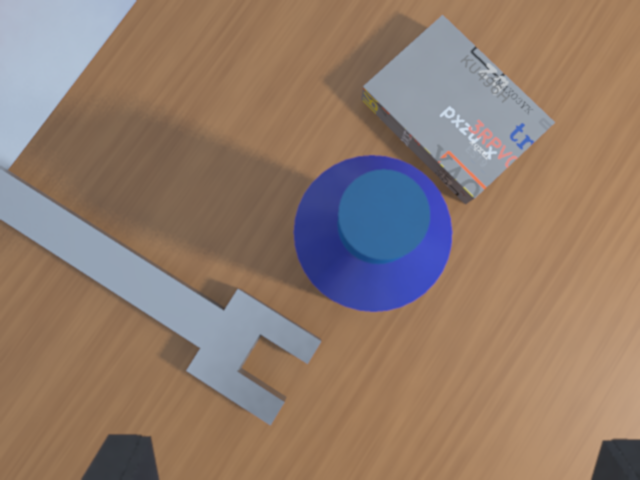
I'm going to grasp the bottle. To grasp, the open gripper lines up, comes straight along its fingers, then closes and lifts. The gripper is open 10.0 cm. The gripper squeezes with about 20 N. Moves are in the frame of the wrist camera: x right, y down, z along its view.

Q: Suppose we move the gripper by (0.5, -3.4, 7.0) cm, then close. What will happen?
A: It slips out of the fingers as they lift.
